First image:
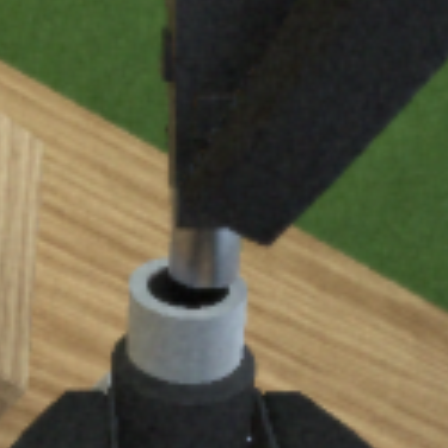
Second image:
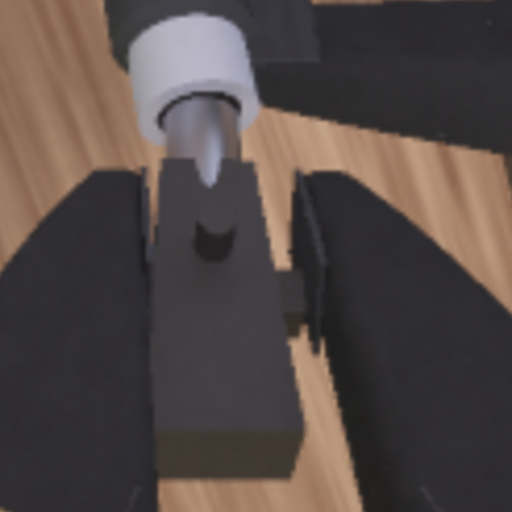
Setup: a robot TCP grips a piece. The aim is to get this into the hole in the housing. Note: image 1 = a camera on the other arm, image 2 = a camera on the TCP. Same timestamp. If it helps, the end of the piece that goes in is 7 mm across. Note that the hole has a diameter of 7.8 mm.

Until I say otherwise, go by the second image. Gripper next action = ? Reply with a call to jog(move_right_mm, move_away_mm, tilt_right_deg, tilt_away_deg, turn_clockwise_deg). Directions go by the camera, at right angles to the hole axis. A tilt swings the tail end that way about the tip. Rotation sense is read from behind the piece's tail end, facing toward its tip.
jog(-0.1, 1.5, 7, 2, 0)
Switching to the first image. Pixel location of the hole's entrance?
(187, 285)
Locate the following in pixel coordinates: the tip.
(203, 274)
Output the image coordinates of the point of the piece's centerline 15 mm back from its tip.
(212, 129)
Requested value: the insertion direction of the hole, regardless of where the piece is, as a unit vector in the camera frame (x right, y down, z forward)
[-0.02, 0.93, 0.38]
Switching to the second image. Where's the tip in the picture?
(201, 118)
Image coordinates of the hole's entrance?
(199, 115)
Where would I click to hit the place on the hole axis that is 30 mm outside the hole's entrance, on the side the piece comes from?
(265, 437)
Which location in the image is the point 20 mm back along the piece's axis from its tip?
(212, 323)
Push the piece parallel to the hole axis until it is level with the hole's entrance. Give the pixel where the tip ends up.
(198, 107)
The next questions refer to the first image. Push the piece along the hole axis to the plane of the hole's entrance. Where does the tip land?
(202, 285)
